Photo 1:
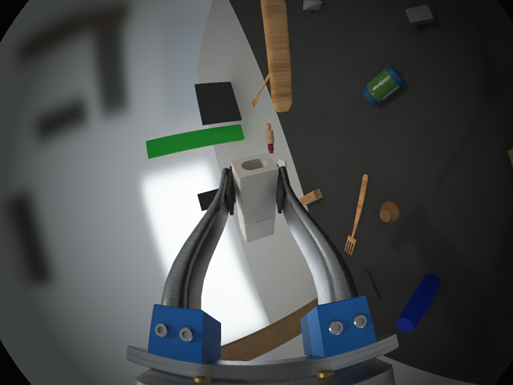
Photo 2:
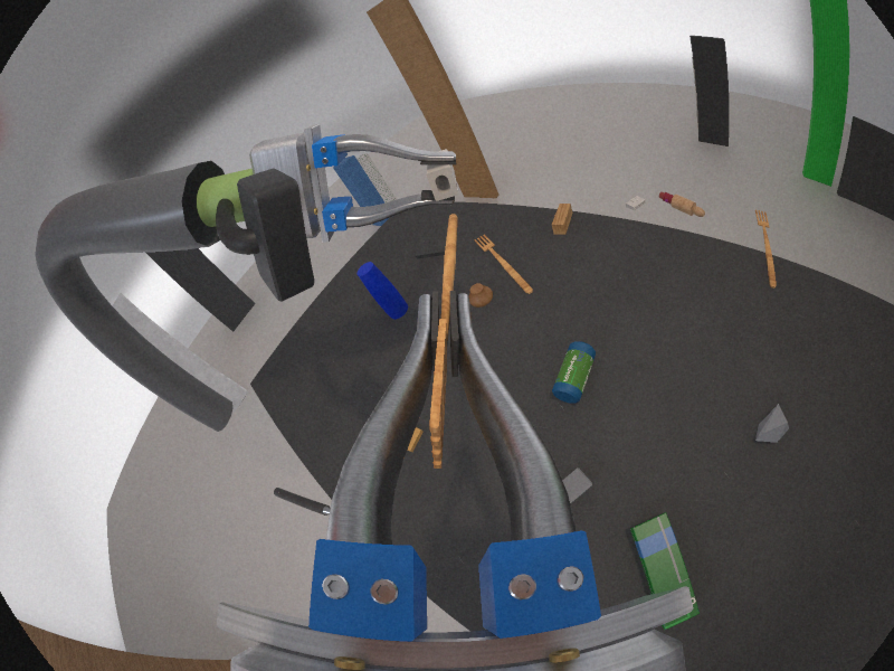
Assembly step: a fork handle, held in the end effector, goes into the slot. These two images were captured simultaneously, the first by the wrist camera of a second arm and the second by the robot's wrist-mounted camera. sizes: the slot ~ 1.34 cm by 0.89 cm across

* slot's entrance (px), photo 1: (254,164)
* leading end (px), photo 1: (282,110)
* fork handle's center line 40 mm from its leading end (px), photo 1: (276,27)
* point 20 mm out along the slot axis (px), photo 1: (253,129)
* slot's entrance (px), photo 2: (442,184)
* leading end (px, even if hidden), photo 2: (453,219)
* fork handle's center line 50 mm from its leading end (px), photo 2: (450,250)
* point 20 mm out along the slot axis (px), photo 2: (443,194)
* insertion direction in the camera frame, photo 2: [-0.07, -0.70, 0.71]
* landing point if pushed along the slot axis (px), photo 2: (451,203)
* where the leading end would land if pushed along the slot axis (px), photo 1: (280,157)
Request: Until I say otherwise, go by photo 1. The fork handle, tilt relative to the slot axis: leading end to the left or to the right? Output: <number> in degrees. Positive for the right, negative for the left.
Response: 6
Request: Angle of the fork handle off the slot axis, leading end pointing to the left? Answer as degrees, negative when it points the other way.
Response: -6
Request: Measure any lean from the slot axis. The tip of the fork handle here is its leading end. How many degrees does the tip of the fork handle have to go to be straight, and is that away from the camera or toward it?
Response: 5°, toward the camera
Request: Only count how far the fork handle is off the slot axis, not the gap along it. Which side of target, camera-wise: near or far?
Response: Far.
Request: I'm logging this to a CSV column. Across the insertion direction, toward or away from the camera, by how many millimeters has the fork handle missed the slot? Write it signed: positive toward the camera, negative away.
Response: -7
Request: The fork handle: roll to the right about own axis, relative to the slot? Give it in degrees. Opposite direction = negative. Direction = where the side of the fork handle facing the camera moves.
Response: -17
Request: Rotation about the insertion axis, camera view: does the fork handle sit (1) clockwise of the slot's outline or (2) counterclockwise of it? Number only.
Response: 1
